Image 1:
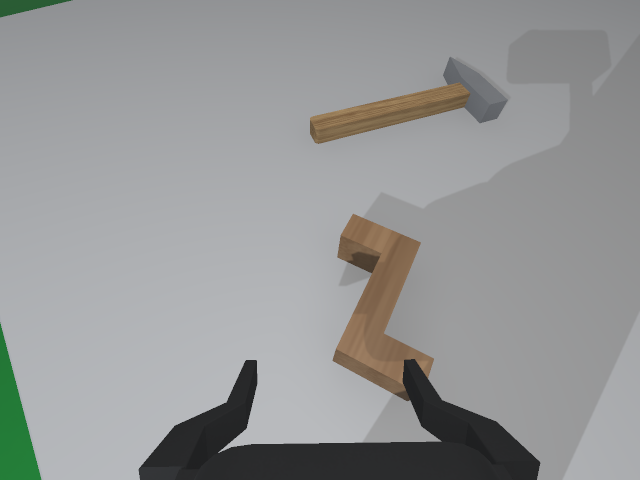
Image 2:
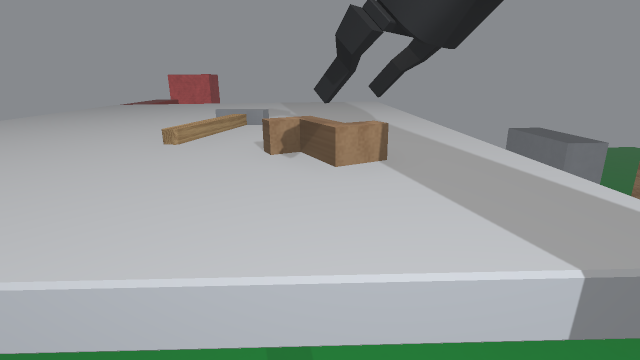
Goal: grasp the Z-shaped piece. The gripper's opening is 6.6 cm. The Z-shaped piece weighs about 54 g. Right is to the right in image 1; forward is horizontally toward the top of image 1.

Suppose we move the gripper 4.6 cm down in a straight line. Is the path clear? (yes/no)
no
